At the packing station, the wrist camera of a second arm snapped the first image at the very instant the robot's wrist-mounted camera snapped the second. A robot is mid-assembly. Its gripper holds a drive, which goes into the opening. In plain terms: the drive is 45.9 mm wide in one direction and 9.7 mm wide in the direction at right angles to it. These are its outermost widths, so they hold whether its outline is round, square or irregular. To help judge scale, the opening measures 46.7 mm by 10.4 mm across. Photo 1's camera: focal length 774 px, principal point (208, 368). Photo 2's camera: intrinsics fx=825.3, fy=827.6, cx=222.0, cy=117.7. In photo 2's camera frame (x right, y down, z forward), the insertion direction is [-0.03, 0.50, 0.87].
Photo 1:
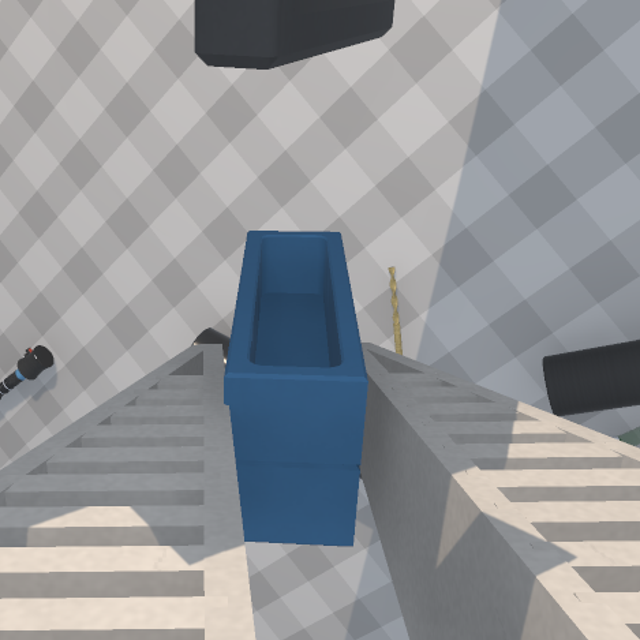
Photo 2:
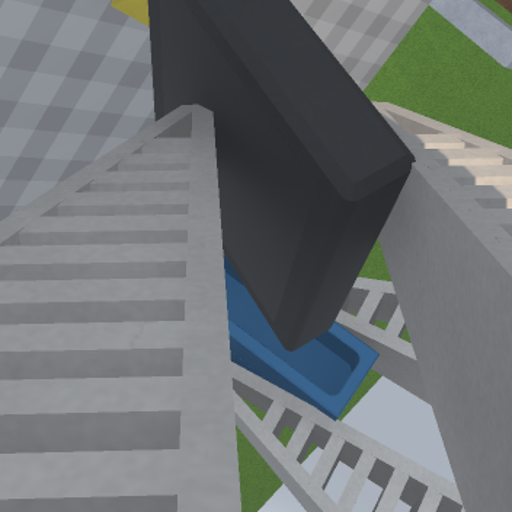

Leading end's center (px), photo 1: (308, 49)
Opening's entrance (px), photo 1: (294, 287)
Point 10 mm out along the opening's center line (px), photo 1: (297, 217)
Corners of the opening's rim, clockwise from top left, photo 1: (262, 234), (326, 235), (342, 366), (248, 364)
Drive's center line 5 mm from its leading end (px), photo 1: (310, 6)
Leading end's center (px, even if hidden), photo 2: (239, 231)
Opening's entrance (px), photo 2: (255, 306)
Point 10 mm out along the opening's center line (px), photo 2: (258, 291)
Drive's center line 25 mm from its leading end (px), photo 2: (248, 167)
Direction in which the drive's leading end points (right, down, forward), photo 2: [-0.04, 0.51, 0.86]
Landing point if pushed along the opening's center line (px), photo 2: (233, 286)
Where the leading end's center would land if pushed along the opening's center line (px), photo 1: (299, 271)
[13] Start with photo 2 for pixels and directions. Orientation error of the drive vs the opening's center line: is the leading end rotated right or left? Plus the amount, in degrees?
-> 0.6° left
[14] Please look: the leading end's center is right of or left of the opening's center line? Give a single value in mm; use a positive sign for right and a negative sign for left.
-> -5
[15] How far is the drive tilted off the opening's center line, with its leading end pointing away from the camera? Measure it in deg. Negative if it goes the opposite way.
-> -0.9
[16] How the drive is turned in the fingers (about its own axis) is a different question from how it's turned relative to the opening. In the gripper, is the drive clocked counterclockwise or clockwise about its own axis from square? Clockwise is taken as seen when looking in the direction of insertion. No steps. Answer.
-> Counterclockwise
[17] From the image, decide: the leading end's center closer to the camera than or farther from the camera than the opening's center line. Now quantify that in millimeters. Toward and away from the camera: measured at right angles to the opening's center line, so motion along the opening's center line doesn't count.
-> 4 mm farther
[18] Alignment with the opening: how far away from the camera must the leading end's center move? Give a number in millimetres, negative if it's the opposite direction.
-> -4
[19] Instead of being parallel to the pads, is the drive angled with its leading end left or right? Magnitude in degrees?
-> 1.5° left
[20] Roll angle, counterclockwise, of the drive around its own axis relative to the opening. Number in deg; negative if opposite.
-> -21.5
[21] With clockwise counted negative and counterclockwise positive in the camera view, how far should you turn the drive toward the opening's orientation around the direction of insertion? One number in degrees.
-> +21.5°
